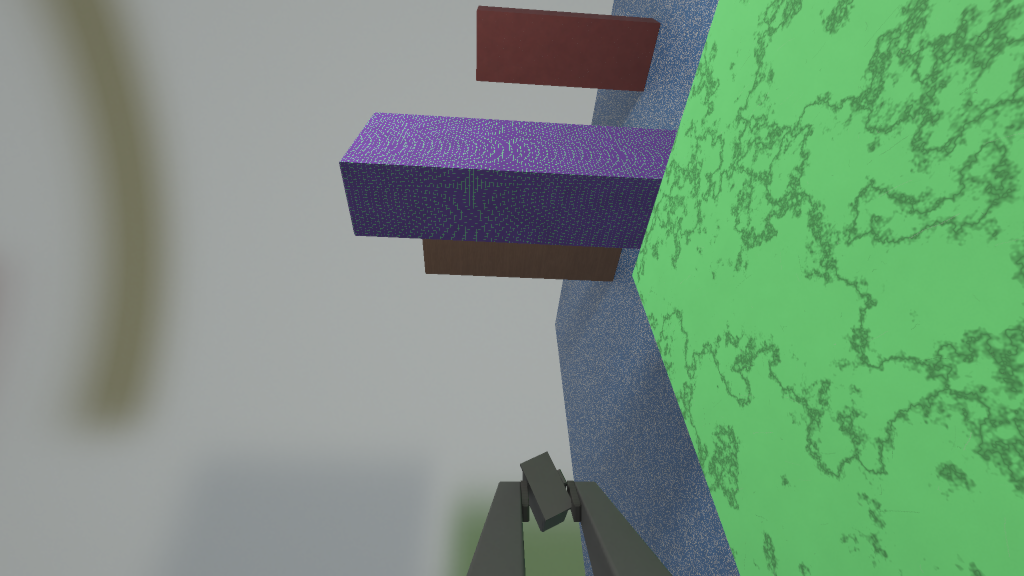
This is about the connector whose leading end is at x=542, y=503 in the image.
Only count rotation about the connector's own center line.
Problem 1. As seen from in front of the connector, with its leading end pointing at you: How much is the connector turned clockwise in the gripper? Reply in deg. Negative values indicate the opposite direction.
24.1

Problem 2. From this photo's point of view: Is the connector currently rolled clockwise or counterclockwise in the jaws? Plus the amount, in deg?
24.1° counterclockwise

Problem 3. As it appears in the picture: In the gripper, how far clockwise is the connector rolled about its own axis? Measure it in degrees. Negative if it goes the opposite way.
-24.1
